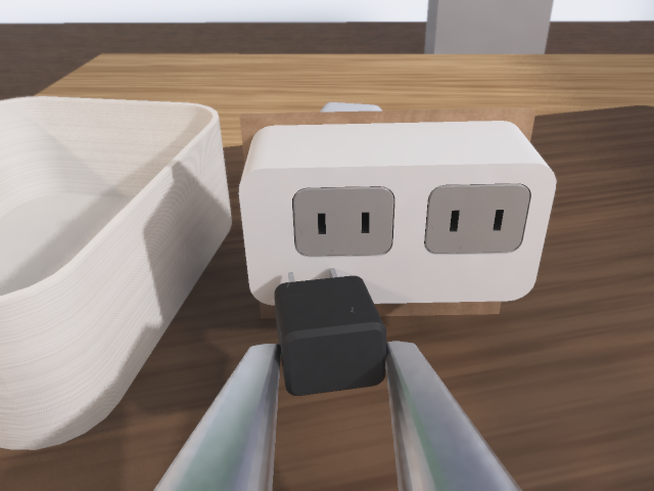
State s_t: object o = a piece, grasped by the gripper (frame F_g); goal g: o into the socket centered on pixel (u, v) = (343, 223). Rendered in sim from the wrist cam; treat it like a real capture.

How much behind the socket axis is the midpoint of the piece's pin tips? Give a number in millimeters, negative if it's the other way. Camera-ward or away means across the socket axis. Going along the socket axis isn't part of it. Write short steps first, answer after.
Tip at (311, 278), socket at (343, 223)
Gap along the axis ≈ 1.6 mm
Pushed straight in, it lands at (311, 275)
Its miss has a component of 52.0 px away from the viewer
Scale that way ≈ 2.81 px/mm
Offset = 52.0 / 2.81 = 18.5 mm
Final answer: 18.5
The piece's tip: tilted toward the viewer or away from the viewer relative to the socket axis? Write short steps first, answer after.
If it were straight, the piece would be seen about 36° from end-on
It's seen about 29° from end-on
Its rear end leans 36 - 29 = 7° toward the viewer, so its tip points away from the viewer
Final answer: Away
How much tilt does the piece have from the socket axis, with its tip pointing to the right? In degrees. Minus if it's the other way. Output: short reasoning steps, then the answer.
Tip at (311, 278)
30 mm back along its center line: (327, 332)
If it were straight, that would be at (309, 346)
The difference has a component of 18.1 px to the right
At about 3.85 px/mm, that's 18.1 / 3.85 = 4.7 mm
Its rear end leans asin(4.7 / 30) = 9° that way, so its tip points to the left
Final answer: -9
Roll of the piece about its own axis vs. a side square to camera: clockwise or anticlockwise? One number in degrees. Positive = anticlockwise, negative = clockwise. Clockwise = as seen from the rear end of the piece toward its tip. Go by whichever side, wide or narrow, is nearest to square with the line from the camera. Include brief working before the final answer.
Across its tip, its midline runs from (288, 281) to (334, 276)
Square to the camera, that would run from (289, 285) to (333, 272)
So it's rolled about 12° clockwise
Final answer: -12
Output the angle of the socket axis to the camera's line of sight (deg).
30°
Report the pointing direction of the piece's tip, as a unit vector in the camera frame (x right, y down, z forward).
[-0.16, -0.41, 0.90]
